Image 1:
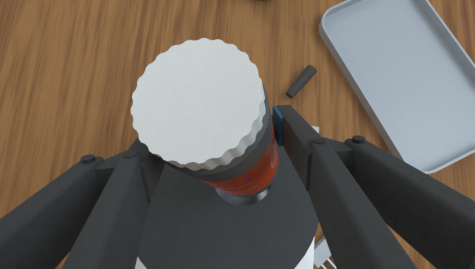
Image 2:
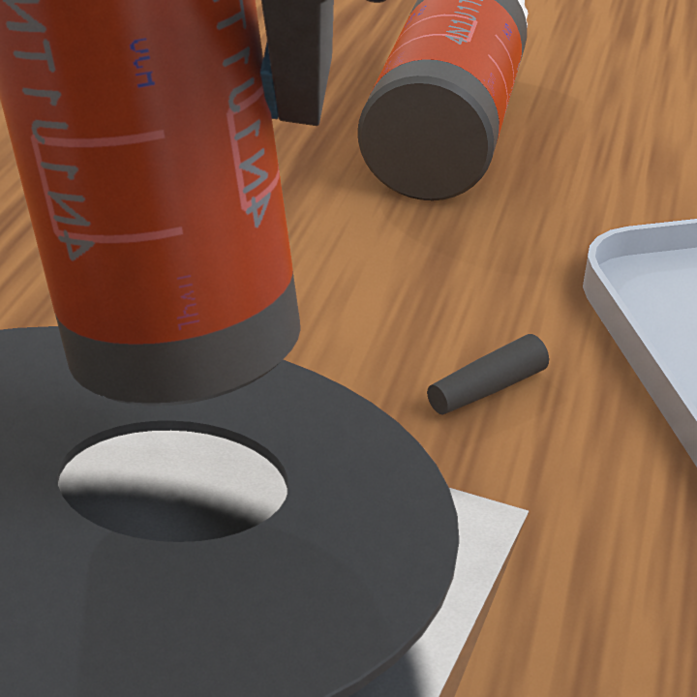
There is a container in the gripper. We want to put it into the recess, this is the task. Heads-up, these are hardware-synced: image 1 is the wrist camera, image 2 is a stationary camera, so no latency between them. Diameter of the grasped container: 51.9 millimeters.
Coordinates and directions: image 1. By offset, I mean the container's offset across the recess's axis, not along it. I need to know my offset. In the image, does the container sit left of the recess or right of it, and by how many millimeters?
Right of it, 1 mm
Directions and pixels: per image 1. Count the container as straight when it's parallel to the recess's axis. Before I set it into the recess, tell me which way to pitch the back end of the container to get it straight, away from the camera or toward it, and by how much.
Away from the camera by 9°
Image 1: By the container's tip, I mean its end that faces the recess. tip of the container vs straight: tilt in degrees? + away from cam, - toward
+9°
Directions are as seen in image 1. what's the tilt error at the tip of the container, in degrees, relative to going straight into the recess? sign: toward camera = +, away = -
-9°
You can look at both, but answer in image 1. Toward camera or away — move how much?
1 mm away from the camera.
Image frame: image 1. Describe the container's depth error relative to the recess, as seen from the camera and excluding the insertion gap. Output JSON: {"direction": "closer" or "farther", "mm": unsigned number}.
{"direction": "closer", "mm": 1}
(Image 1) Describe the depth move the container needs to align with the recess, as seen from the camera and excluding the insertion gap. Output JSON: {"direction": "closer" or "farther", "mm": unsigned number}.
{"direction": "farther", "mm": 1}
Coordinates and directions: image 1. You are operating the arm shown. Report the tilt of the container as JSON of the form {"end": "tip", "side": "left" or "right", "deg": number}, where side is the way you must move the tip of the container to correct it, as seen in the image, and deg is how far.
{"end": "tip", "side": "left", "deg": 10}
